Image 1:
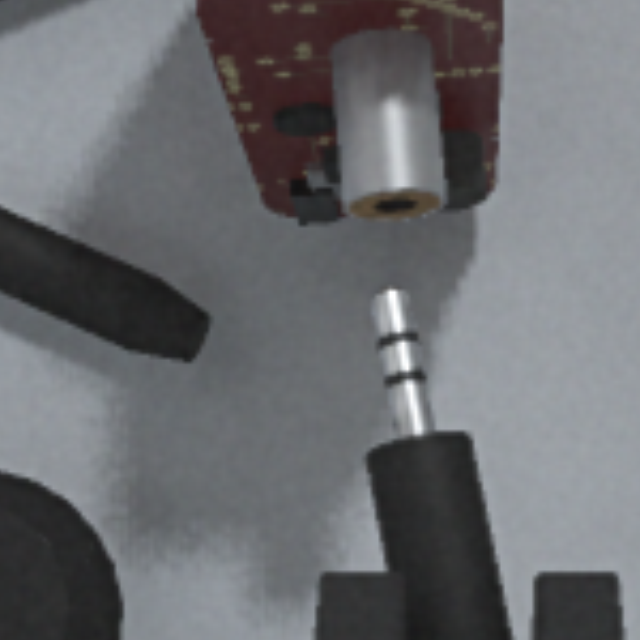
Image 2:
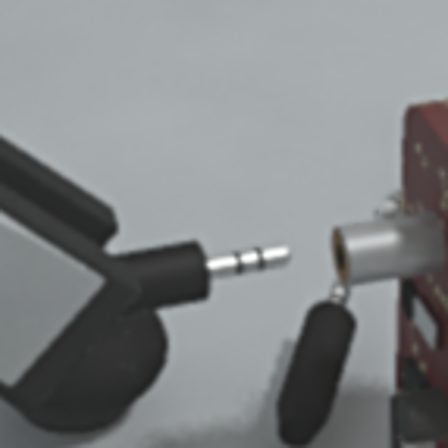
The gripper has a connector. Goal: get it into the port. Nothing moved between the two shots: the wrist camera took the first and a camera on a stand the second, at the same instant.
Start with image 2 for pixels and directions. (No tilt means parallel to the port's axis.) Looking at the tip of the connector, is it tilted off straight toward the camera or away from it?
Away
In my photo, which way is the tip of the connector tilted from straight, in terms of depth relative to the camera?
Away from the camera
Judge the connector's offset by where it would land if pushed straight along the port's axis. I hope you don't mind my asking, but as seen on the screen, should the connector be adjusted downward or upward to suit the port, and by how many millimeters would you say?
Downward, 1.6 mm
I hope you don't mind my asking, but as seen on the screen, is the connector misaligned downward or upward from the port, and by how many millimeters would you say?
Upward, 1.6 mm
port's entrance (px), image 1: (394, 205)
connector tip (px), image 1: (388, 291)
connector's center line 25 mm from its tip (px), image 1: (443, 572)
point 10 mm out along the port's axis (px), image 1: (404, 314)
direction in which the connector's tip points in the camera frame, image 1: [-0.19, -0.91, 0.37]
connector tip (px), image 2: (286, 254)
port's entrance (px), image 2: (340, 256)
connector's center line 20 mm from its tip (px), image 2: (161, 277)
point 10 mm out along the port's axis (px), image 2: (276, 267)
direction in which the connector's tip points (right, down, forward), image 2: [0.92, -0.13, 0.36]
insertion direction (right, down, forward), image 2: [0.96, -0.13, 0.26]
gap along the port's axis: 0.81 cm
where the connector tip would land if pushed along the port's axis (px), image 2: (338, 246)
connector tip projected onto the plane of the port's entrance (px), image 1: (380, 202)
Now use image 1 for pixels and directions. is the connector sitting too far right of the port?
no
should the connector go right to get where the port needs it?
yes
